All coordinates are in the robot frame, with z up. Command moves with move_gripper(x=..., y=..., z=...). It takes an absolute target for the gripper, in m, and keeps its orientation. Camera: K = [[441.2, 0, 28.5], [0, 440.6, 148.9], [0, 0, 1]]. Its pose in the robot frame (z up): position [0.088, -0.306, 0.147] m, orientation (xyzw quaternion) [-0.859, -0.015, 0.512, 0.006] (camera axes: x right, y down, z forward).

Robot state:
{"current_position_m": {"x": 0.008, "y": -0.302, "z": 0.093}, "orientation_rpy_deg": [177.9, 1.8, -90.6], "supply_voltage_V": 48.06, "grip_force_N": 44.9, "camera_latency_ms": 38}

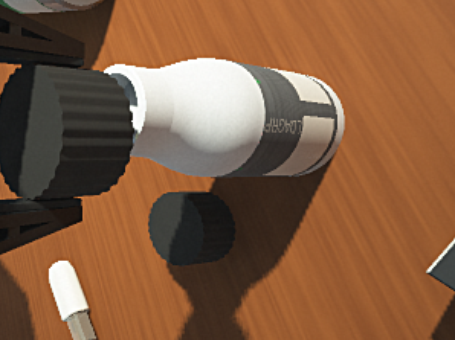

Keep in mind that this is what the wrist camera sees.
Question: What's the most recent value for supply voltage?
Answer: 48.06 V
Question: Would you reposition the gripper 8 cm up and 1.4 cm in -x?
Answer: move_gripper(x=-0.006, y=-0.302, z=0.173)
